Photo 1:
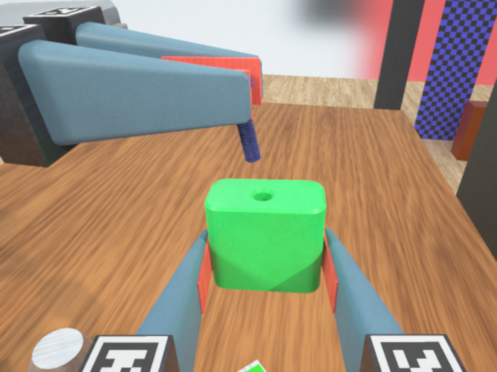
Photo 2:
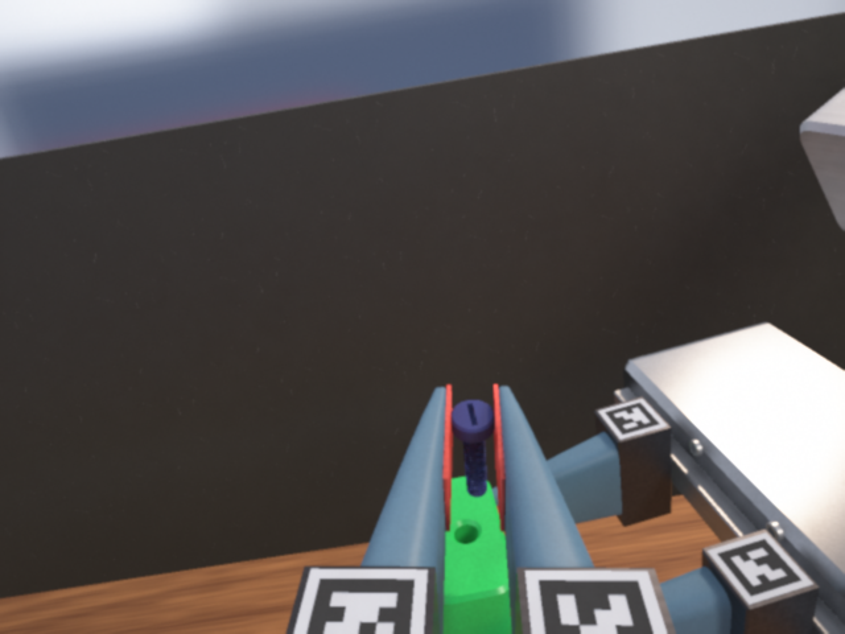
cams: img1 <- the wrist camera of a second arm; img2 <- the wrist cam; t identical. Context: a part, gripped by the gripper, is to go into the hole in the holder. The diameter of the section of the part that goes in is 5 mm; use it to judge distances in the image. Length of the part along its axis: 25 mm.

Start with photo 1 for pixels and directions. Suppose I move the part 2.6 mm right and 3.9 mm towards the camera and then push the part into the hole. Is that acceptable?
No. That move goes the wrong way. Swing the part's back end 10° right, pivoting on its leading end. Move the part 2.6 mm right and 3.9 mm away from the camera. Then guide it straight in.
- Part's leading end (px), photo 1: (253, 159)
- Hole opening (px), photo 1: (262, 194)
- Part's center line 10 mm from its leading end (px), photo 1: (246, 128)
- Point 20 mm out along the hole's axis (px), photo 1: (261, 139)
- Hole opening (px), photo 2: (465, 531)
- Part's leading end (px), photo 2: (476, 489)
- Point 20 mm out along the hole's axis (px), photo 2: (455, 470)
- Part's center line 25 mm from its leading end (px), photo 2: (472, 415)
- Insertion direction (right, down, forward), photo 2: [0.15, 0.87, 0.46]
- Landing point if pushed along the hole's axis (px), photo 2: (483, 534)
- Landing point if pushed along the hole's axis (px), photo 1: (255, 201)
